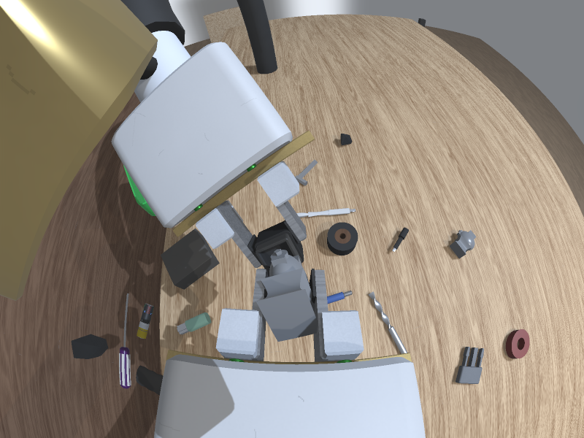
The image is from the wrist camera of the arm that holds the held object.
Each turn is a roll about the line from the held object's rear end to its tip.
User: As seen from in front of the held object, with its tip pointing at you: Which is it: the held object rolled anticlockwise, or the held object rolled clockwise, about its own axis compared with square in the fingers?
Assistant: Clockwise
